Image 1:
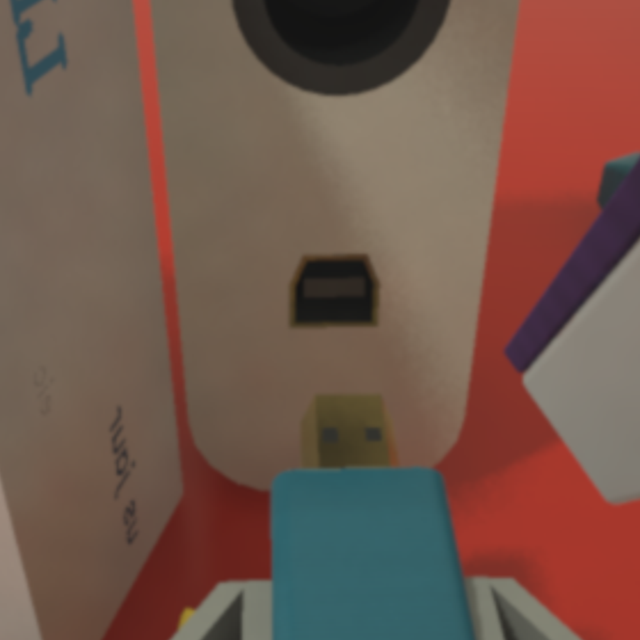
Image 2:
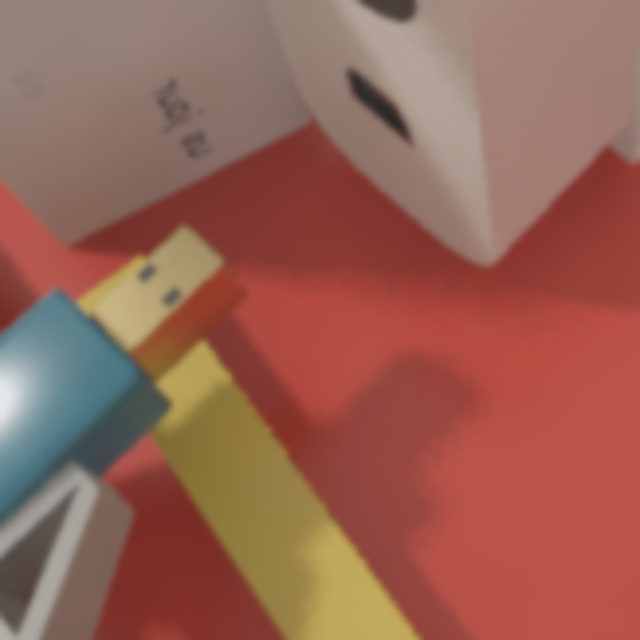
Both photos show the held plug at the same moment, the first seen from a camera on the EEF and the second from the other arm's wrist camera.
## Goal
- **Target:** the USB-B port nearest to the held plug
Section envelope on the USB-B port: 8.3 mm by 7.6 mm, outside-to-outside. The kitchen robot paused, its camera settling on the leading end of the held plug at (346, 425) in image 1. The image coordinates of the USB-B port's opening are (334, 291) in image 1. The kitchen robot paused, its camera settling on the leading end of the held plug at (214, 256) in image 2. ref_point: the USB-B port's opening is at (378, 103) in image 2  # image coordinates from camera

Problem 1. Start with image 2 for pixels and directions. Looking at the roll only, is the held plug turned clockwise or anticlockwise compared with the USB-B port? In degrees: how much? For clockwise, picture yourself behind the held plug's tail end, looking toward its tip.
0°
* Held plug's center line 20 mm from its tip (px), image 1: (362, 597)
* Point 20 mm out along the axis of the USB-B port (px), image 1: (345, 408)
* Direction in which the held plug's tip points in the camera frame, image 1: [-0.01, -0.65, 0.76]
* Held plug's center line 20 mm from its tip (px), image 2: (50, 409)
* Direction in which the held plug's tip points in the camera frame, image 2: [0.67, -0.65, 0.35]
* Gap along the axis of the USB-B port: 22.4 mm
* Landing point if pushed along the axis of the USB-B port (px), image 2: (377, 103)
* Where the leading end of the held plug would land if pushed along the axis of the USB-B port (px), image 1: (333, 291)
